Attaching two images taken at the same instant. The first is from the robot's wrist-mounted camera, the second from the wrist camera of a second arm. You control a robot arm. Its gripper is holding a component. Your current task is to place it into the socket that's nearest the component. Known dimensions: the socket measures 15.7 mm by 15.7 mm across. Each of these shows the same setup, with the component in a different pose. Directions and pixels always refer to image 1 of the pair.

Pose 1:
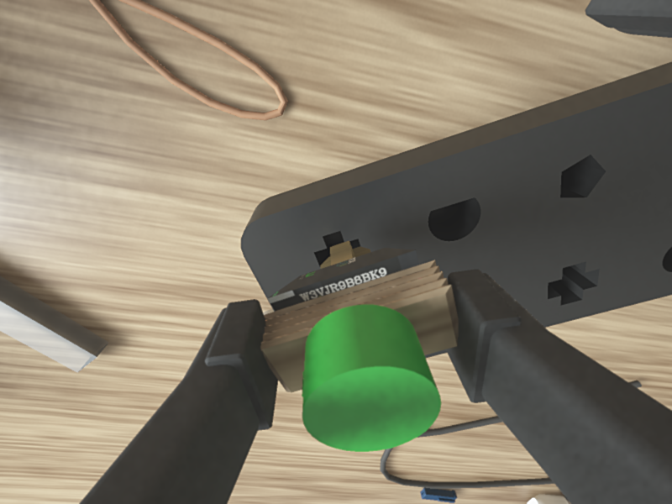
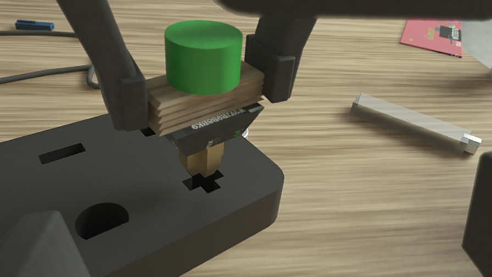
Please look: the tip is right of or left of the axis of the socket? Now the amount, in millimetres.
Right, 2.4 mm
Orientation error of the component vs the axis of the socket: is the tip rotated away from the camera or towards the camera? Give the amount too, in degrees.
Towards, 0.4 degrees
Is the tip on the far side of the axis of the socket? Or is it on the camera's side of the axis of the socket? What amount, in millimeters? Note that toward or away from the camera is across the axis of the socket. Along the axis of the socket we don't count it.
Camera's side, 3.5 mm
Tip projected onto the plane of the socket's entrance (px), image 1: (344, 243)
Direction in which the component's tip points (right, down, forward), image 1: [-0.05, -0.49, 0.87]
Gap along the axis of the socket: 9.1 mm

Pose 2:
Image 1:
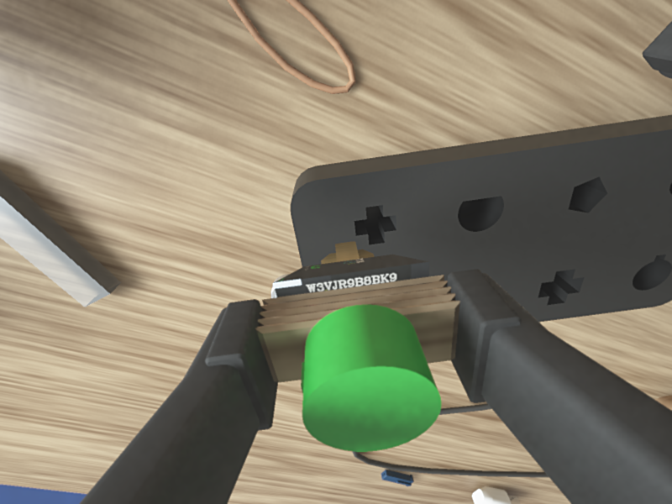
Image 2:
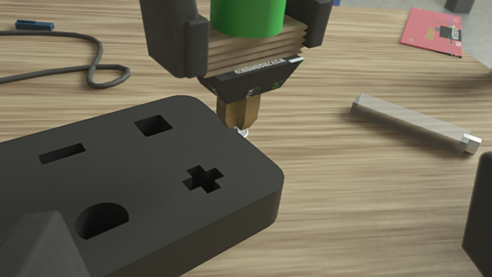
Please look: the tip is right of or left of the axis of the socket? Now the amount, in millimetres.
Left, 12.2 mm
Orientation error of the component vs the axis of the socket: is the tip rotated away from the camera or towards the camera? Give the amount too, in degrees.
0.0 degrees
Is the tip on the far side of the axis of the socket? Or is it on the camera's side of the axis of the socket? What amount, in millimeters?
Camera's side, 3.9 mm
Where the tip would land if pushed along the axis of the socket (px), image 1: (341, 225)
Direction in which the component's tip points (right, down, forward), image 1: [-0.05, -0.49, 0.87]
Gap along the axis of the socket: 23.2 mm

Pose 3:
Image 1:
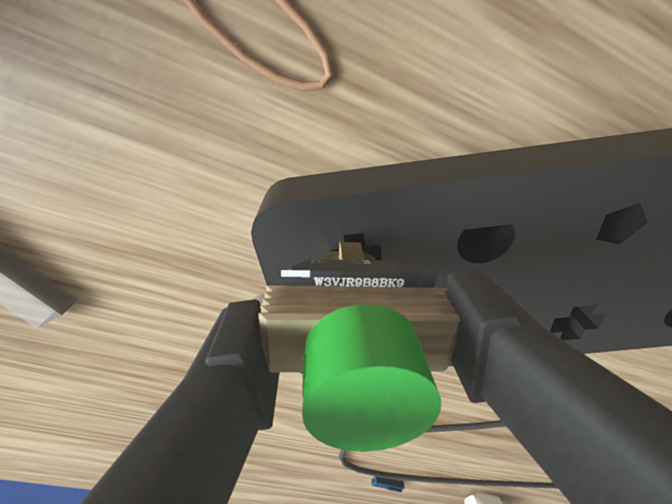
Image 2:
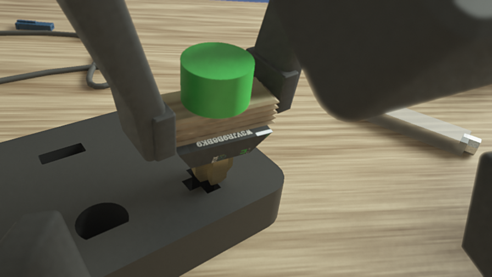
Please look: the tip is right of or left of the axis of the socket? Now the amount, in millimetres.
Left, 2.9 mm
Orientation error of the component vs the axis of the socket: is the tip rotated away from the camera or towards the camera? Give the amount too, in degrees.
Away, 4.4 degrees
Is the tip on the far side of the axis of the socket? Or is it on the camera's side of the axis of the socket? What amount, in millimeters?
Camera's side, 0.6 mm
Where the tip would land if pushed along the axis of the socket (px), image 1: (346, 254)
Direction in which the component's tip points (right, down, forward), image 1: [-0.05, -0.49, 0.87]
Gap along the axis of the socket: 1.1 mm

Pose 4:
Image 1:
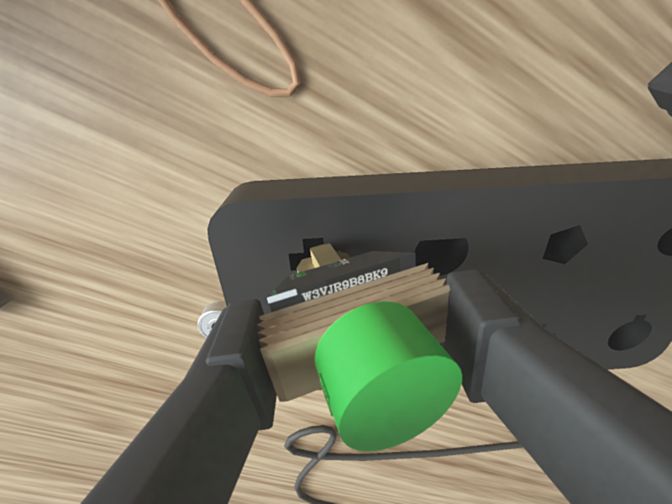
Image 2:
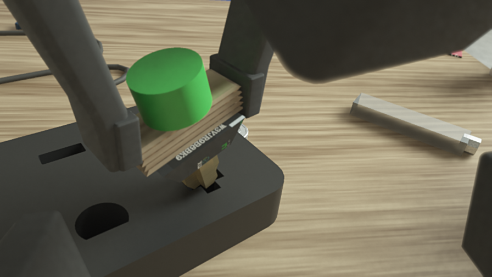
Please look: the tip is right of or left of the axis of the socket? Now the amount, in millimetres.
Right, 1.3 mm
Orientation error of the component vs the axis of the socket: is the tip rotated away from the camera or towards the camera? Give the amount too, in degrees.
Away, 1.2 degrees
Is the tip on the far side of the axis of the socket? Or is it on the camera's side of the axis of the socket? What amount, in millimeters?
Camera's side, 1.1 mm
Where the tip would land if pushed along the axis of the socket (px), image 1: (319, 257)
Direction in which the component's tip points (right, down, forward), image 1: [-0.32, -0.45, 0.83]
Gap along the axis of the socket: 1.6 mm

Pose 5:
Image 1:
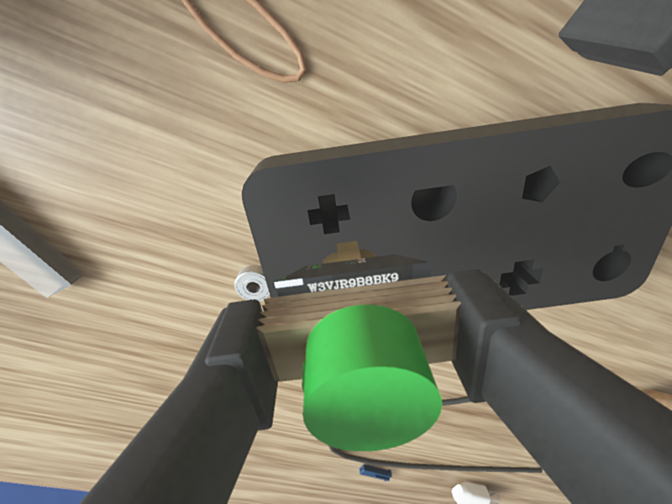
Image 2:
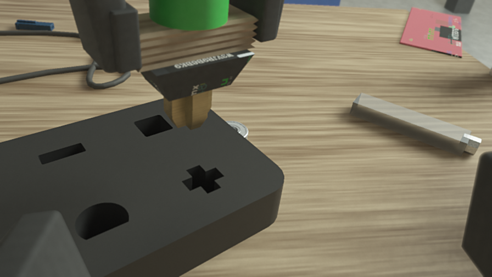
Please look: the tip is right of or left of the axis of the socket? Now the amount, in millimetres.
Right, 4.7 mm
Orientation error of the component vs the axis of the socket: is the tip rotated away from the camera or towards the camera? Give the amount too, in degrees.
Towards, 0.1 degrees
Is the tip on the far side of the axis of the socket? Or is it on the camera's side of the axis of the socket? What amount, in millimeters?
Far side, 3.6 mm
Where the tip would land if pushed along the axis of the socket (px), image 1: (342, 222)
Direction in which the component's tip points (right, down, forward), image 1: [-0.04, -0.49, 0.87]
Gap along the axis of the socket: 26.1 mm

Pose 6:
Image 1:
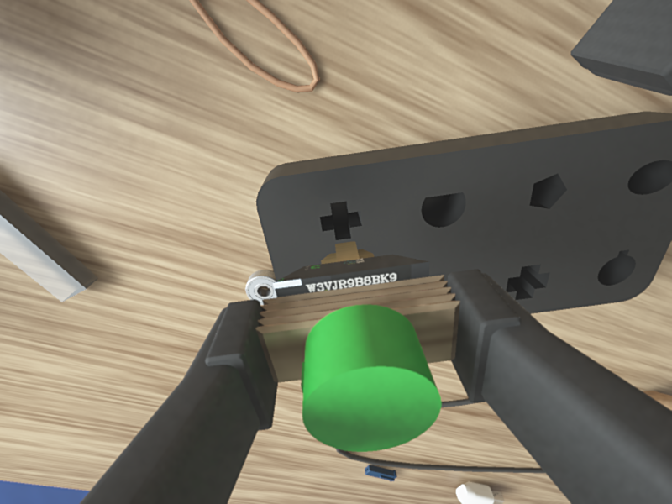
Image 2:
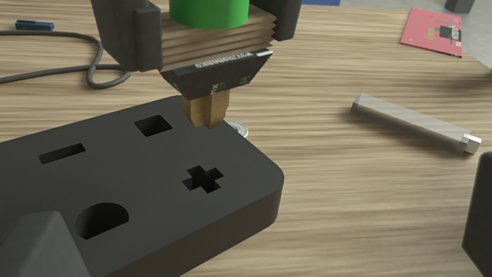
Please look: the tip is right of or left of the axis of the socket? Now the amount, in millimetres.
0.0 mm
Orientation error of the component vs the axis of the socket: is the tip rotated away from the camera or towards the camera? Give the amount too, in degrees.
0.0 degrees
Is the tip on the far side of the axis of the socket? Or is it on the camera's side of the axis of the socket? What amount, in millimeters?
0.0 mm
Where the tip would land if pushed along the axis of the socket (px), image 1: (341, 221)
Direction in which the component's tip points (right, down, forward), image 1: [-0.05, -0.49, 0.87]
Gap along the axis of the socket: 27.1 mm
